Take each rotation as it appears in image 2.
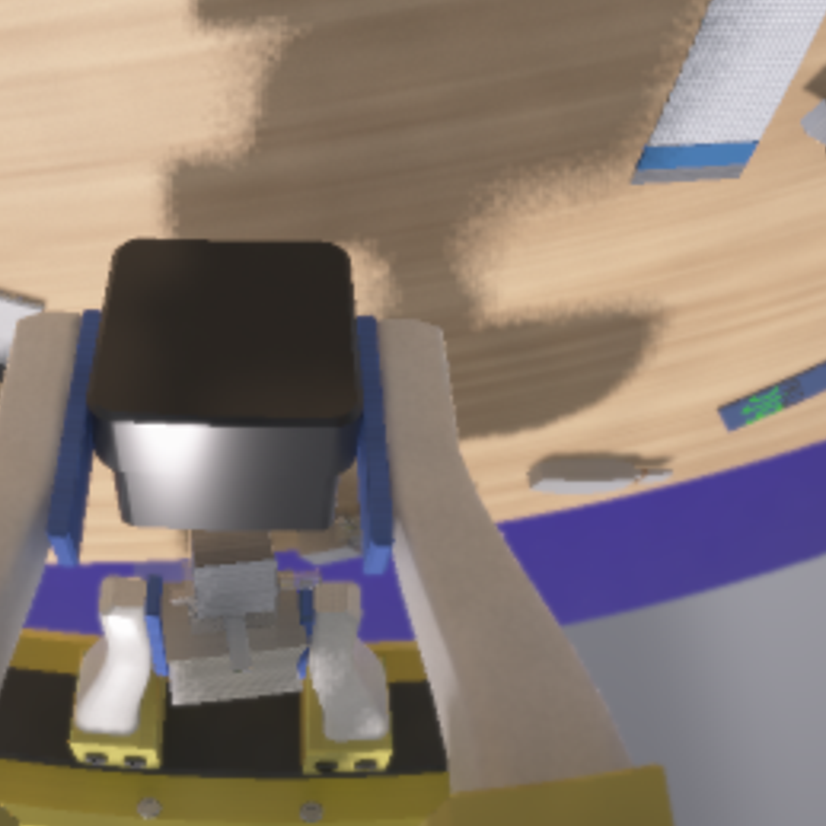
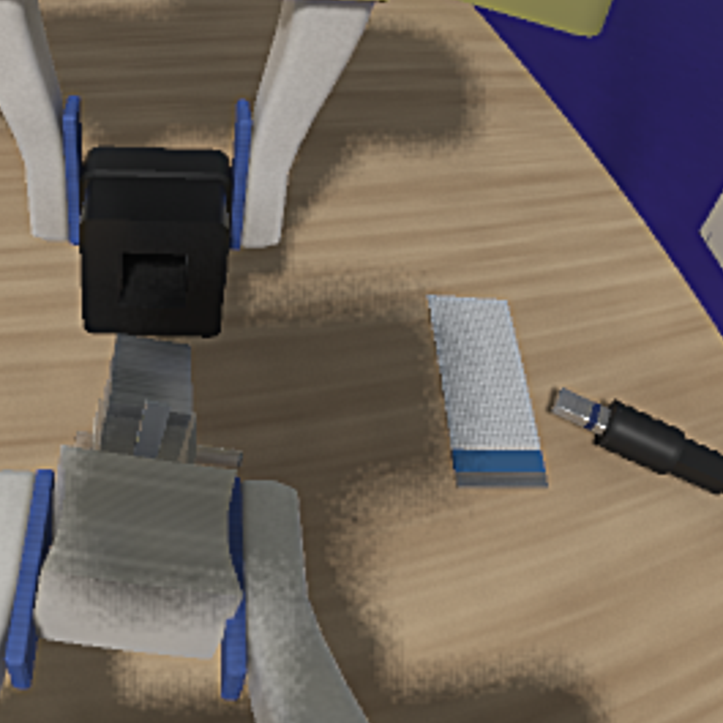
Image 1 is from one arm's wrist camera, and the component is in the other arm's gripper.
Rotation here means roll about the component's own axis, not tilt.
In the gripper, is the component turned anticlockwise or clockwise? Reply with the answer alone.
clockwise
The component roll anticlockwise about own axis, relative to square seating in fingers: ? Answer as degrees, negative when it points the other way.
-9
